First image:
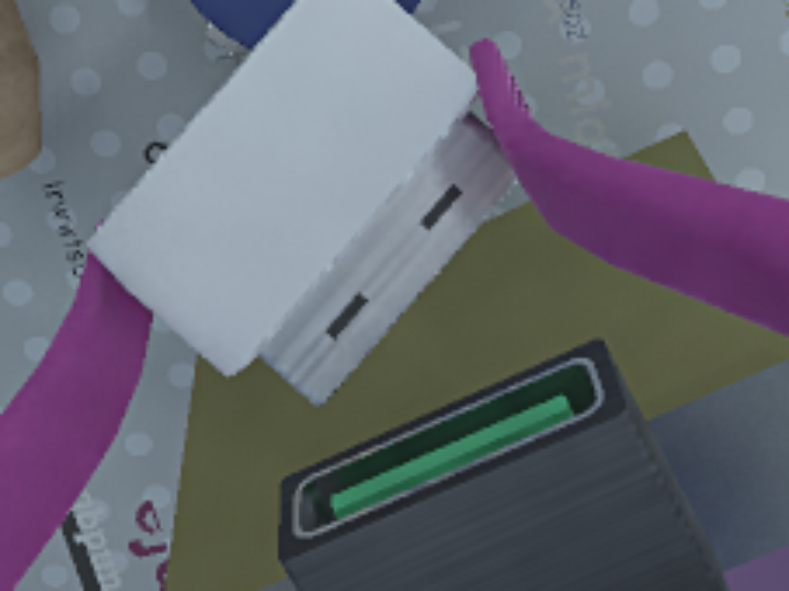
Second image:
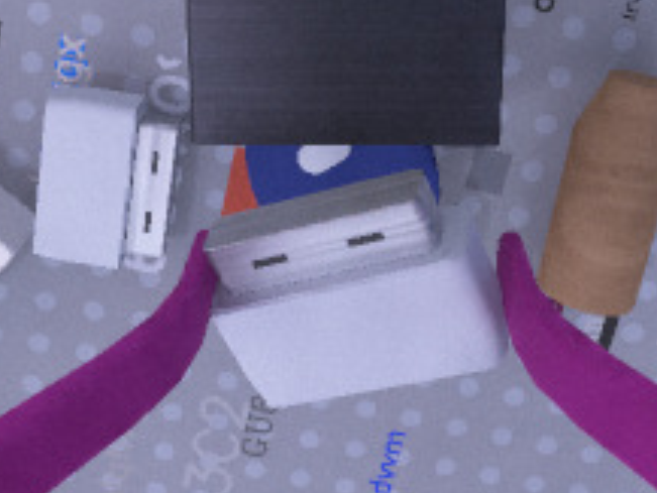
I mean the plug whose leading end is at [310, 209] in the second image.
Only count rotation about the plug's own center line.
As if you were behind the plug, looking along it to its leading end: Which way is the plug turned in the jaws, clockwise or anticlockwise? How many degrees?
9° anticlockwise

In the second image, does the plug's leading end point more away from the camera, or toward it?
Toward

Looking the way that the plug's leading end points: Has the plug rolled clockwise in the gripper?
No
